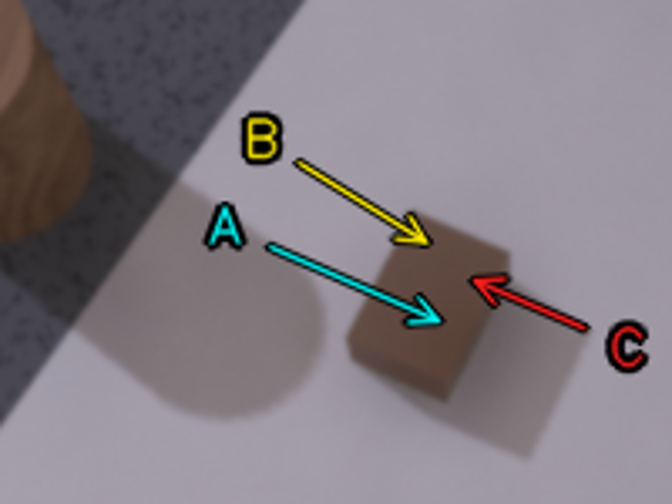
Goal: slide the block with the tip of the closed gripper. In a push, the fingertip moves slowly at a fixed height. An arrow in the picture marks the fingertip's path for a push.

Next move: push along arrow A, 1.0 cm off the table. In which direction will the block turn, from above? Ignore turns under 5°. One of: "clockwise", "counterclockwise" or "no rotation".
counterclockwise
